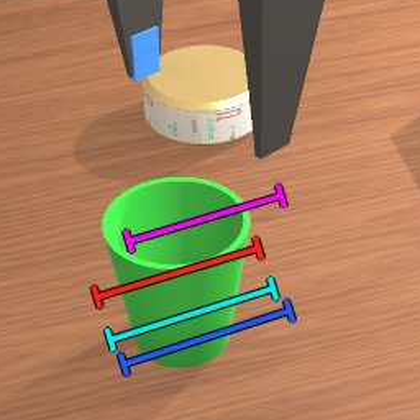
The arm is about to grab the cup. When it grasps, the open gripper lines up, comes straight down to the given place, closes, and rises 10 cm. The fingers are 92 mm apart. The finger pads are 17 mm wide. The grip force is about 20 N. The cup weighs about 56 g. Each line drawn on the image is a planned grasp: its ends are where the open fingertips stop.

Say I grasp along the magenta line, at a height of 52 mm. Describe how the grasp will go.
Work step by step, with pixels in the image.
Open fingertips: (128, 241) and (281, 195)
Way in: a finger hits the cup at (122, 200).
Answer: A finger hits the cup on the way in.
